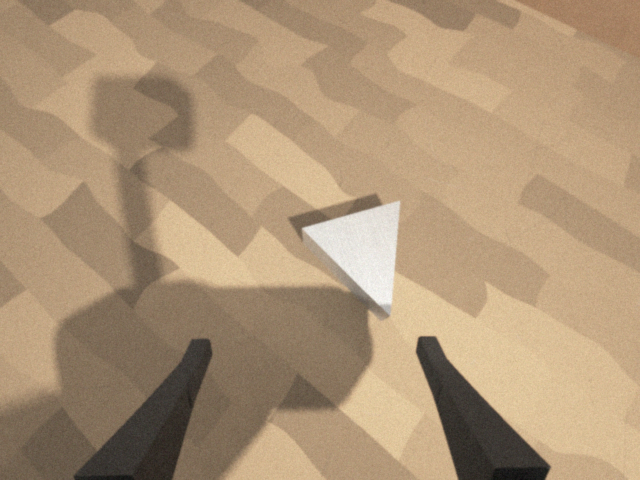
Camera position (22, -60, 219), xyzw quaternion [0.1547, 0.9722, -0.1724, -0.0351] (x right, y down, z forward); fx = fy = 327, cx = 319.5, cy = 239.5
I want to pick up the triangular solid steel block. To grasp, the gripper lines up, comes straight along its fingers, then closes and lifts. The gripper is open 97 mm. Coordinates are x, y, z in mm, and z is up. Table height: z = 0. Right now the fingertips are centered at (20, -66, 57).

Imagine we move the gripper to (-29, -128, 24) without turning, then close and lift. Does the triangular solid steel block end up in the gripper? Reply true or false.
true

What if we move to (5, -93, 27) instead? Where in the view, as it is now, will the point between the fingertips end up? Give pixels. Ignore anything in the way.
(324, 293)

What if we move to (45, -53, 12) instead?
(281, 385)

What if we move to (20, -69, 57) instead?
(312, 339)

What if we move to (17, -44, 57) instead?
(335, 390)

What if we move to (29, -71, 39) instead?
(295, 343)

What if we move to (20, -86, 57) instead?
(302, 304)

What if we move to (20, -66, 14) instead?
(314, 348)
